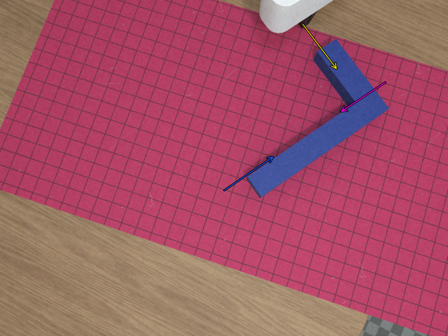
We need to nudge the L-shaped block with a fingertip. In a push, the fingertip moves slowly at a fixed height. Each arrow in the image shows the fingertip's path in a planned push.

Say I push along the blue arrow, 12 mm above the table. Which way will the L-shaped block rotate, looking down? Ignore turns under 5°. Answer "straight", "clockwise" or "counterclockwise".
straight
